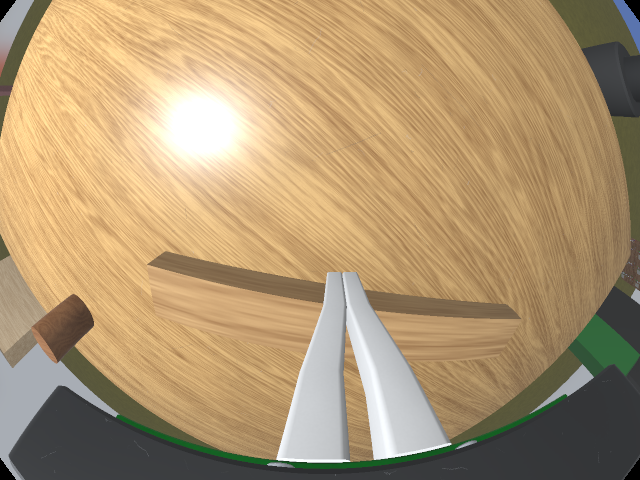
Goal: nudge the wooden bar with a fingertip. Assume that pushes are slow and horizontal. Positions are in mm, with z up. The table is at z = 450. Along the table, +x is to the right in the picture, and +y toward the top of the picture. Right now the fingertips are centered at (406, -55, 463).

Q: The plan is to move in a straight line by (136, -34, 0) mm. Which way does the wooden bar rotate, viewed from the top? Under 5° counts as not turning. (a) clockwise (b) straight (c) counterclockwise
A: b

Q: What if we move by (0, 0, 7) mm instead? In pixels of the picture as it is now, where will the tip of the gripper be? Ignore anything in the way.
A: (342, 288)

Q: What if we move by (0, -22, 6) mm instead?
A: (340, 320)

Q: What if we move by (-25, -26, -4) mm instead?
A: (298, 316)
